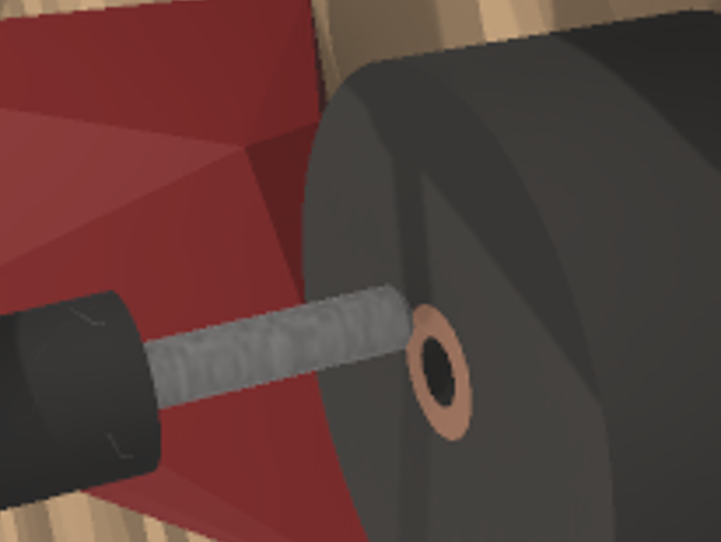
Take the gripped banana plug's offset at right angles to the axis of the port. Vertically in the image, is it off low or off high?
High
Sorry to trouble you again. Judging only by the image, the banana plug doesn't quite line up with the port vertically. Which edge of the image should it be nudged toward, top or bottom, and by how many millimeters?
Bottom, 3.8 mm
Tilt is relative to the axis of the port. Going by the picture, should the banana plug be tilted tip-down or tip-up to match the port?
tip-down
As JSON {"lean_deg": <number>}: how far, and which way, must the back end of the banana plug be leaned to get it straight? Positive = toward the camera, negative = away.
{"lean_deg": 2}
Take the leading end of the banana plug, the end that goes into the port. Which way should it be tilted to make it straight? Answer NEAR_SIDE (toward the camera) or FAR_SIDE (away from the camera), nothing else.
FAR_SIDE
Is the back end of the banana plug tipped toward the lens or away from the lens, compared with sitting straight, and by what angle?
Away from the lens, 2°
